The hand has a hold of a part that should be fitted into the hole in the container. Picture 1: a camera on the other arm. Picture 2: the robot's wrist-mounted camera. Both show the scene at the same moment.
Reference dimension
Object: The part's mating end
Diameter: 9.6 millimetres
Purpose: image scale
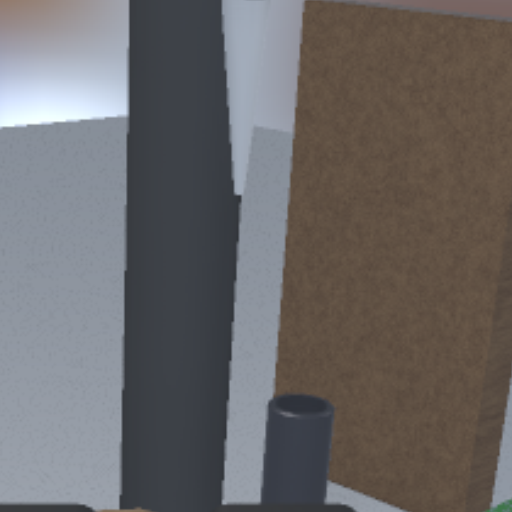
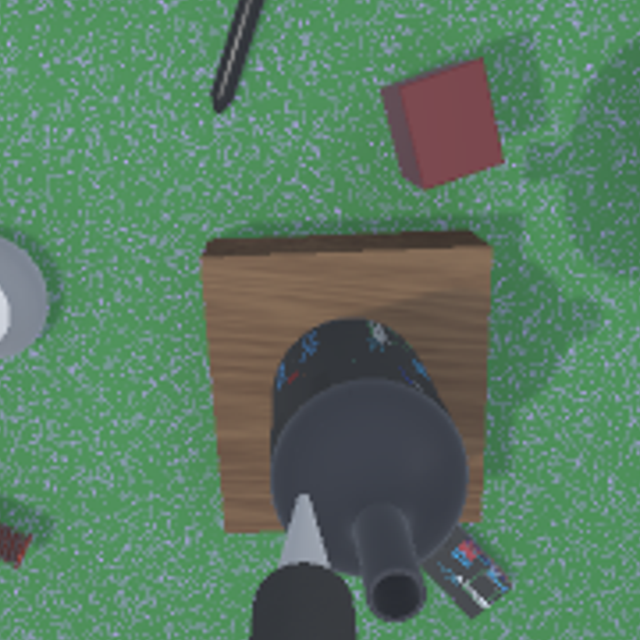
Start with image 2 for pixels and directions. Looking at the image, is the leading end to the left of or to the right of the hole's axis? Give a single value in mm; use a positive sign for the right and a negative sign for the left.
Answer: -14

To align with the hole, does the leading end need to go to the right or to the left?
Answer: Right
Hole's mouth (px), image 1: (301, 404)

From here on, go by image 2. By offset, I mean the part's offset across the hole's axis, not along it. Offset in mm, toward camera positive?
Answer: 36 mm

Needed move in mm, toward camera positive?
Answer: -36 mm
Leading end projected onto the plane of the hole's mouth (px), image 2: (300, 442)
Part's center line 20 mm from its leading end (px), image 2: (303, 549)

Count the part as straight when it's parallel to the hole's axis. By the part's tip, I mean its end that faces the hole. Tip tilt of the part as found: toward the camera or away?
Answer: As found, the tip is tilted 2° toward the camera.

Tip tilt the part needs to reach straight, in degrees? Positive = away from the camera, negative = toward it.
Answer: +2°
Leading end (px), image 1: (239, 193)
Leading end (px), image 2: (303, 499)
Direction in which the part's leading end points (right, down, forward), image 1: [-0.02, 0.89, 0.46]
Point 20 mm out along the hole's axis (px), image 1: (310, 302)

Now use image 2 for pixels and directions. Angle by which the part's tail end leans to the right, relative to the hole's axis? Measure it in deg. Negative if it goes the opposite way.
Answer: -1
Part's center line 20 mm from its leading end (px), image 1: (242, 91)
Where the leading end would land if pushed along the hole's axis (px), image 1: (229, 344)
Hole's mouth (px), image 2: (396, 596)

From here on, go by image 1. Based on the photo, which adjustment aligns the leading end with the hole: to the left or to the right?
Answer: Right
